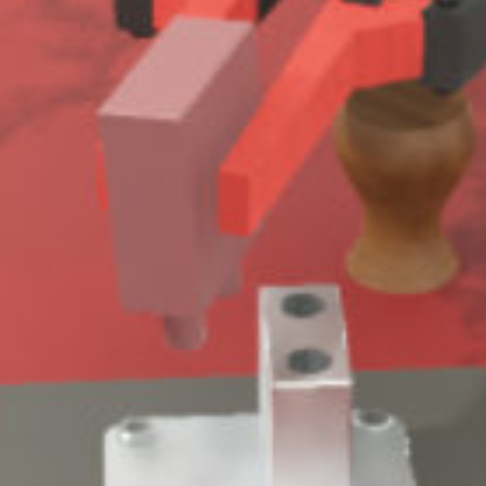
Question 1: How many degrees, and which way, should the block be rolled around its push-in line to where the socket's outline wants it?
22° counterclockwise.
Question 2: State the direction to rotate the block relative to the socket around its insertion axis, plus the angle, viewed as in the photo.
counterclockwise, 22°
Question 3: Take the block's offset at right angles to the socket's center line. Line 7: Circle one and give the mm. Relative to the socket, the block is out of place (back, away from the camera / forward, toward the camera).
Forward, toward the camera, 4.6 mm
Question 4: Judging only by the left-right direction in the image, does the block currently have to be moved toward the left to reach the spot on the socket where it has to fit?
No
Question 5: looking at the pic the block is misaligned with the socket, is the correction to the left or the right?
to the right
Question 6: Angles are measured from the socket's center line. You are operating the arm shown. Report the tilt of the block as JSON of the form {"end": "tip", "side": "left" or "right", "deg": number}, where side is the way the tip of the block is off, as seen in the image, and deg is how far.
{"end": "tip", "side": "right", "deg": 5}
